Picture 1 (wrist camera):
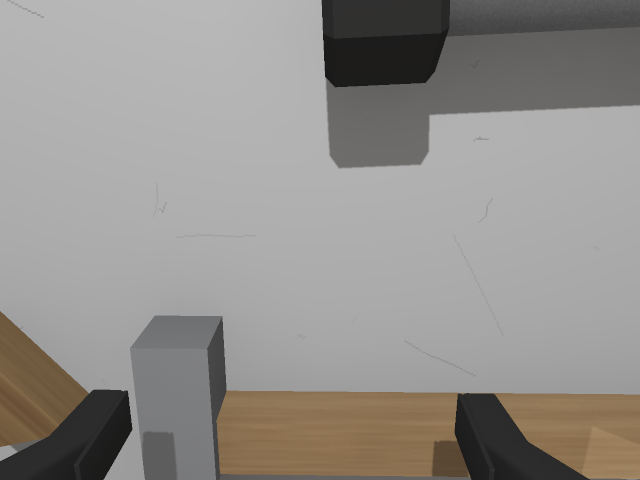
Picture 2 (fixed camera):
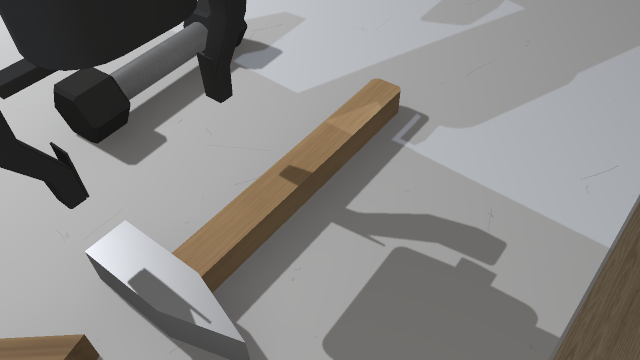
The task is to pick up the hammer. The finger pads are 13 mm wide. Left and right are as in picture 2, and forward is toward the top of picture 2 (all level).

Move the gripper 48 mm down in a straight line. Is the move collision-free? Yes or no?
No
